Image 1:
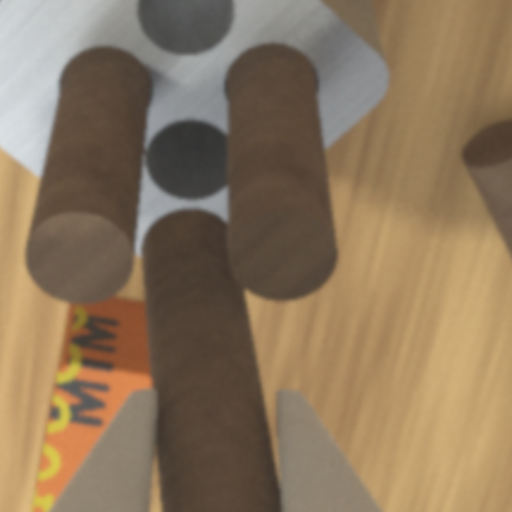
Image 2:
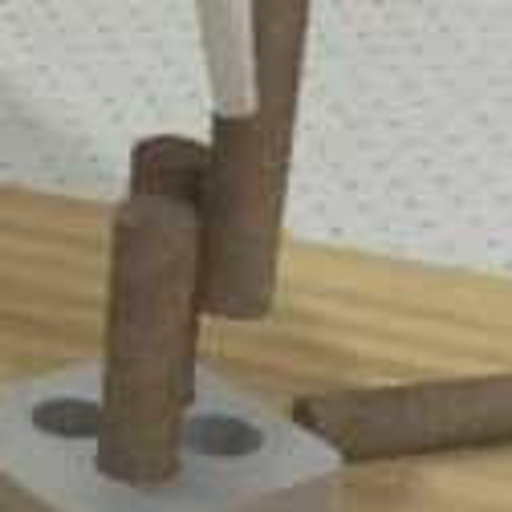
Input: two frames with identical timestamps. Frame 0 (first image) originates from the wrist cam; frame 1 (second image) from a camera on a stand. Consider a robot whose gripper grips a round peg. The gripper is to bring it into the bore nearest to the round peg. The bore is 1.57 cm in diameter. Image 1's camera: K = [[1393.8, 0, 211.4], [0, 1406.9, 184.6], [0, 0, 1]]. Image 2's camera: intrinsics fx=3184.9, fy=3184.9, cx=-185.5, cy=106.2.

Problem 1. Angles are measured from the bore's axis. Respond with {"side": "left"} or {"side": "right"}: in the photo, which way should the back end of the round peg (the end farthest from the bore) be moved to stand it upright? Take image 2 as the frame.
{"side": "left"}
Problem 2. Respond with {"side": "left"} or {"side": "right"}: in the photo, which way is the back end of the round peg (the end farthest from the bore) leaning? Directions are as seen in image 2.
{"side": "right"}
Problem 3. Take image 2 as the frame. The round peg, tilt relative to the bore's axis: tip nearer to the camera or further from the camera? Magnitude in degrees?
Nearer, 5°
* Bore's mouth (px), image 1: [191, 160]
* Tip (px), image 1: [188, 248]
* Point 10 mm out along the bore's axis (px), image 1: [190, 191]
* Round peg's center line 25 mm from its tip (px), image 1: [202, 352]
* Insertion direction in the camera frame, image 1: [0.01, -0.51, 0.86]
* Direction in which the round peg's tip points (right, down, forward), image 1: [-0.09, -0.53, 0.84]
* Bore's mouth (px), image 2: [220, 435]
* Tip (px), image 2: [231, 305]
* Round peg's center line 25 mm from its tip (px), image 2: [246, 175]
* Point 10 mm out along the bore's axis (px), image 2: [224, 387]
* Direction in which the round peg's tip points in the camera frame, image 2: [-0.07, 0.94, 0.32]
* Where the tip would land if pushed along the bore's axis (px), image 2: [220, 435]
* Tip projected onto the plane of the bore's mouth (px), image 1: [192, 160]
